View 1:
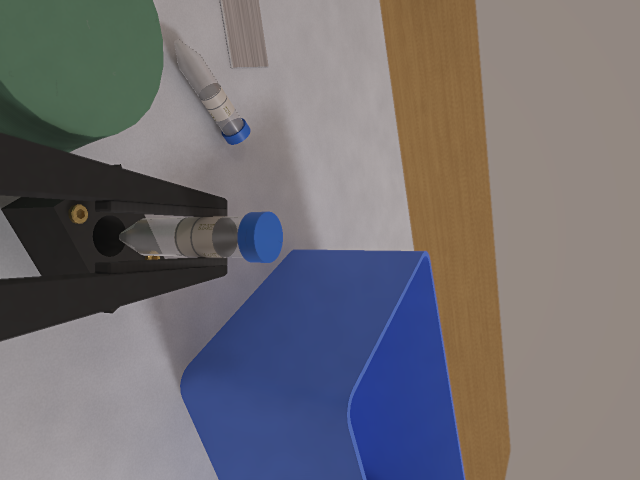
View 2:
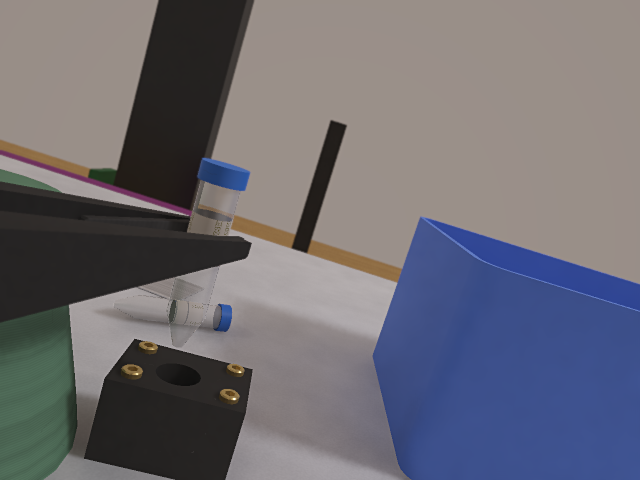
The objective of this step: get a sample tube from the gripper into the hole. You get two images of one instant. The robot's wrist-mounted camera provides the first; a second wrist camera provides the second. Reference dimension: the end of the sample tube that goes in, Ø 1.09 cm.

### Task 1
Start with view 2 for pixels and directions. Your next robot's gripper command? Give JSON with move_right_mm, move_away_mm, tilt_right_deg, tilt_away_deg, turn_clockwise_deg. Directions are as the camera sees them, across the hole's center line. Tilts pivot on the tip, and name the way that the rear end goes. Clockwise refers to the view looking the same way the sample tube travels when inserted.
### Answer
{"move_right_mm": 2.5, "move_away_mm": 3.6, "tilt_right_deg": 0, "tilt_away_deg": 1, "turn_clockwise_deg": 0}
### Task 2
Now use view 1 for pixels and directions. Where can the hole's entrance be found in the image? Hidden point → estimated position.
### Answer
(110, 236)
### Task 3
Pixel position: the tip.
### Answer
(122, 236)
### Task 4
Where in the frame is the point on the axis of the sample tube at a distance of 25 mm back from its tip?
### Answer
(186, 237)
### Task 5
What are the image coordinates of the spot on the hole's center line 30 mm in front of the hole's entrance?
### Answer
(183, 236)
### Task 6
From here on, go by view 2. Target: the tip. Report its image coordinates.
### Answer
(177, 345)
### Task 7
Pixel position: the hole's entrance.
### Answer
(178, 374)
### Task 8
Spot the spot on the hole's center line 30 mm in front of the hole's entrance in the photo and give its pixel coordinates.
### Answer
(205, 278)
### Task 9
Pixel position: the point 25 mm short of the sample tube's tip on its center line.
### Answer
(200, 262)
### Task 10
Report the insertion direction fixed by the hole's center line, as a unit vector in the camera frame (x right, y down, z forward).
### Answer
[-0.30, 0.94, 0.16]
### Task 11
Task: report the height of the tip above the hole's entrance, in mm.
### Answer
10.3 mm
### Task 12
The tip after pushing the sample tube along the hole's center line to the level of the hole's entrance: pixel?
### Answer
(168, 378)
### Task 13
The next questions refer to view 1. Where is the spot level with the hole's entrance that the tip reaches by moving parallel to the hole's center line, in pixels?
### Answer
(98, 236)
